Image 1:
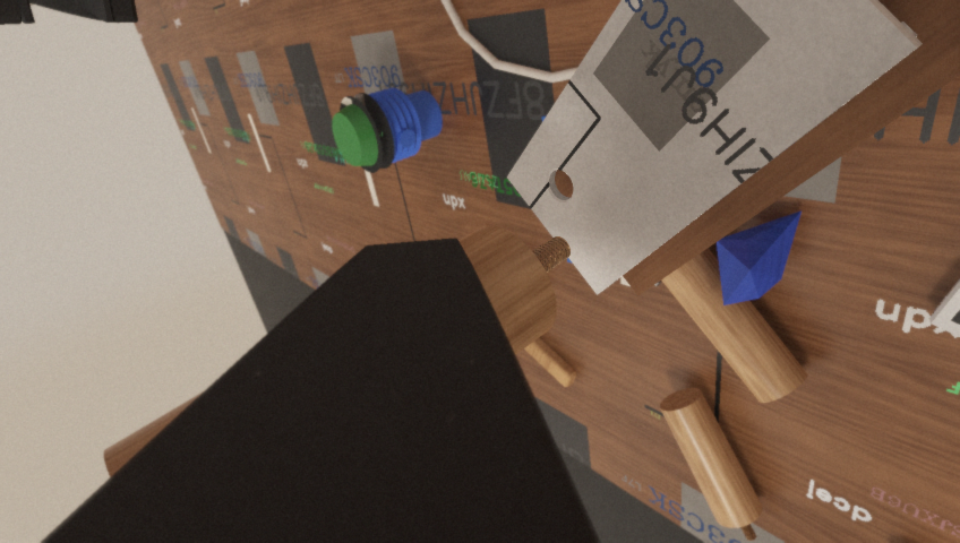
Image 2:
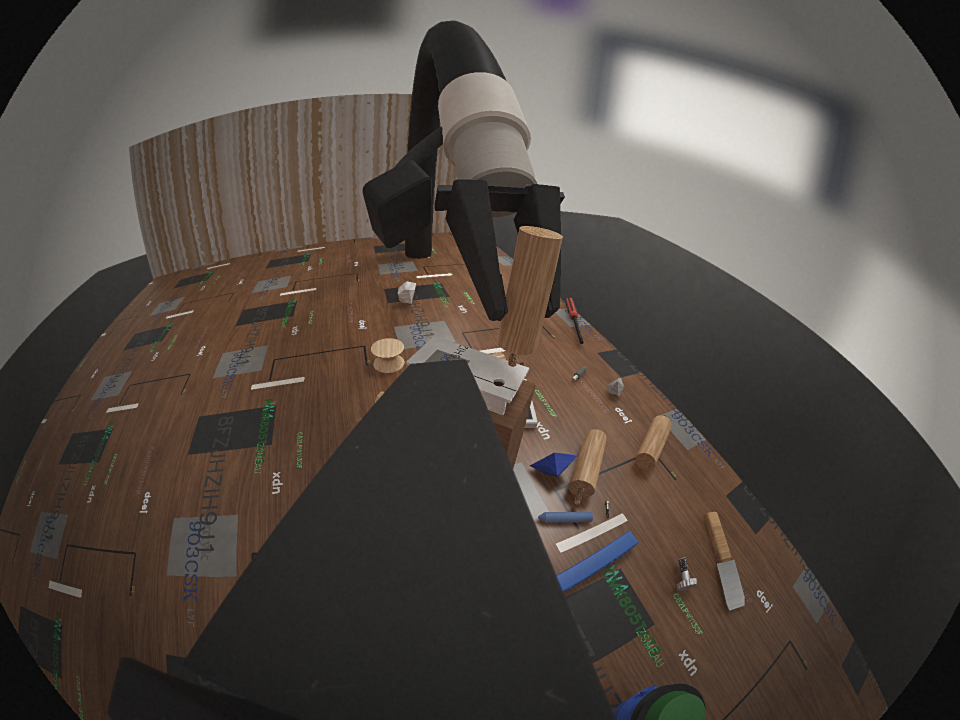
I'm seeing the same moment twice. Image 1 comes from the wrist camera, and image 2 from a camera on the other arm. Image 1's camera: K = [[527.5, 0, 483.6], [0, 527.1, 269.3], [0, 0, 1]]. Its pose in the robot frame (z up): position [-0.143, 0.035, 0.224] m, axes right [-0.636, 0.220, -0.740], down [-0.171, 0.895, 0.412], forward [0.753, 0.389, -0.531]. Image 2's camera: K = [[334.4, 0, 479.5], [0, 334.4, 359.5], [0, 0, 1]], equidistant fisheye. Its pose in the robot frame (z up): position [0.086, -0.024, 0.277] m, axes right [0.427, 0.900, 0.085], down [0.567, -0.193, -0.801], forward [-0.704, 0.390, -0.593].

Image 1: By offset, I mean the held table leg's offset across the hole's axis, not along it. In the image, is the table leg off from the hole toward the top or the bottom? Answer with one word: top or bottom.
bottom
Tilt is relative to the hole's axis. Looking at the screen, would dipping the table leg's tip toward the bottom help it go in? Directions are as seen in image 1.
Yes
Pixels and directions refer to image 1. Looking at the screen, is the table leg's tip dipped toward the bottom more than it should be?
No
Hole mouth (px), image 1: (559, 185)
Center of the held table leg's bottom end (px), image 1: (561, 247)
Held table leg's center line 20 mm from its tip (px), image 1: (499, 288)
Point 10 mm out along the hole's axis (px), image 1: (530, 200)
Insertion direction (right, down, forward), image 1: [0.74, -0.41, 0.53]
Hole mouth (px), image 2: (498, 382)
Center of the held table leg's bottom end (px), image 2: (512, 364)
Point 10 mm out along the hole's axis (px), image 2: (500, 370)
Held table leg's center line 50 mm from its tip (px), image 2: (527, 297)
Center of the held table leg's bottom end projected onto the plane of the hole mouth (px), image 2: (510, 373)
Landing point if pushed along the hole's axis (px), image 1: (583, 234)
